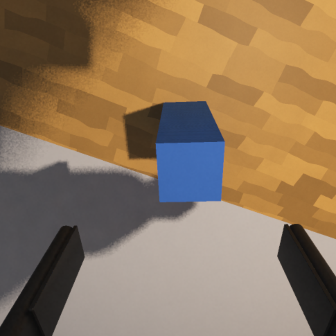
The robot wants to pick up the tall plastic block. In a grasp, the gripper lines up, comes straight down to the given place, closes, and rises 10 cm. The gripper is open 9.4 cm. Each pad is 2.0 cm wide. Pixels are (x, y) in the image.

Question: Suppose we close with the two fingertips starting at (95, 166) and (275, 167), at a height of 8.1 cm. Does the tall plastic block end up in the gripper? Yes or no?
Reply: Yes
